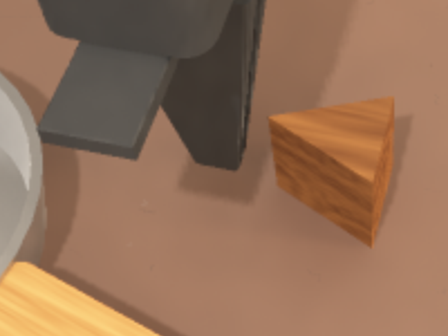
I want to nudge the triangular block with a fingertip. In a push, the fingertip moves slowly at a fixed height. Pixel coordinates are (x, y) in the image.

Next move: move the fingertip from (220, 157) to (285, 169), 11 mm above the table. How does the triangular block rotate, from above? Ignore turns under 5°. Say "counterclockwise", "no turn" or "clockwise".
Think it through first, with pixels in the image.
In the image, it goes mostly right.
The center of mass is at (346, 166). Projected to the push's height, it's at (346, 181).
The push's line passes through the center of mass.
Pushing right, through the center of mass, slides it with almost no turn.
Answer: no turn
